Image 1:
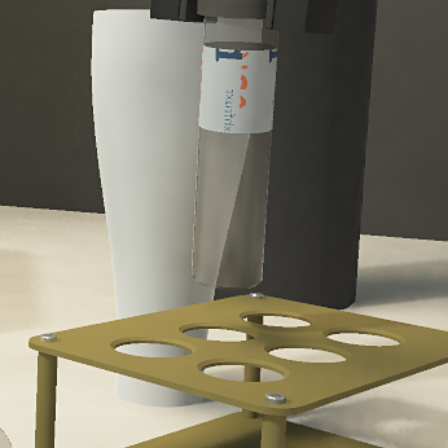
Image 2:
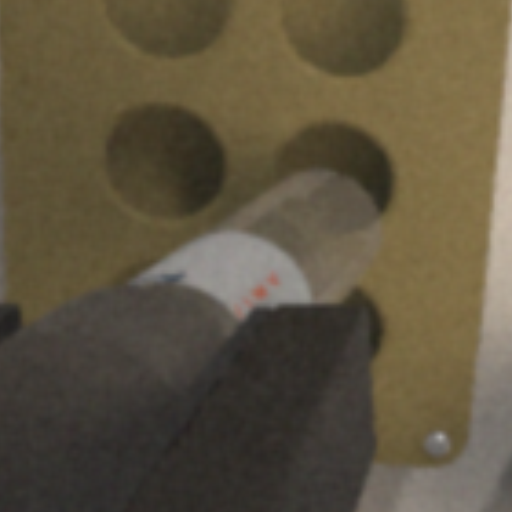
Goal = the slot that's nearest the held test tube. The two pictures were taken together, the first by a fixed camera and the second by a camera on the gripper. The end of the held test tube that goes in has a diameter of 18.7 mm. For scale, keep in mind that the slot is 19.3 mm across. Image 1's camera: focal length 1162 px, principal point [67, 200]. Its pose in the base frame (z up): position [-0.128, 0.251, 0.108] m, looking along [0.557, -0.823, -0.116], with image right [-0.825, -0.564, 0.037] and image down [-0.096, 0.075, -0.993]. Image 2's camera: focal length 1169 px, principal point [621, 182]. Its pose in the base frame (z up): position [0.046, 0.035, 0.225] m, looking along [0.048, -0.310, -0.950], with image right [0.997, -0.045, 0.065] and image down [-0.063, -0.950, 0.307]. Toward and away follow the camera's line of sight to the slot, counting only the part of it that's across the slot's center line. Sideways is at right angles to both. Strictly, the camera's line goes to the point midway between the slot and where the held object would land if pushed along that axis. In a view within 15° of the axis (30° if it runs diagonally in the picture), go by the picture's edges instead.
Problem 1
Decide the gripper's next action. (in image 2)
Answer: Tilt the held test tube's rear end 7° right and 4° to the far side, pivoting on its tip. Move the held test tube 1.9 mm left and 2.6 mm to the near side. Then guide it straight in.

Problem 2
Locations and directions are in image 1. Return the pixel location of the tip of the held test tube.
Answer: [226, 279]

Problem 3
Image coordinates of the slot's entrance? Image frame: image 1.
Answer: [219, 331]

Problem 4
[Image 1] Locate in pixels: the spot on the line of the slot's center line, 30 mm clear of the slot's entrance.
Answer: [225, 219]

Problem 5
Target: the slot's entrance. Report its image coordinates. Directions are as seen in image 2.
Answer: [333, 182]

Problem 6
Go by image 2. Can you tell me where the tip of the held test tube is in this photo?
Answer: [323, 228]

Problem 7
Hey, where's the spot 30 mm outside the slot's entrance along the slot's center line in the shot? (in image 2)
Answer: [297, 247]

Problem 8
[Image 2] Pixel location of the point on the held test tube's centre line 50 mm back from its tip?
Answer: [209, 331]

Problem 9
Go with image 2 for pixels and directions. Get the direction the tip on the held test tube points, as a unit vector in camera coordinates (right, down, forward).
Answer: [0.00, -0.19, 0.98]

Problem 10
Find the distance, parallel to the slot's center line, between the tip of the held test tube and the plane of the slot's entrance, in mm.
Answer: 13.5 mm

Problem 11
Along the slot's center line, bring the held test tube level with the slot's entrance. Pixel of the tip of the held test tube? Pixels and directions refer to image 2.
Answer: [337, 200]

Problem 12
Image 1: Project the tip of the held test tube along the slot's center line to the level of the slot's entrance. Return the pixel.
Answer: [223, 329]

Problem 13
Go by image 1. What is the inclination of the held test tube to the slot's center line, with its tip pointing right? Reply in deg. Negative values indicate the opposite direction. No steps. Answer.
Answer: 0
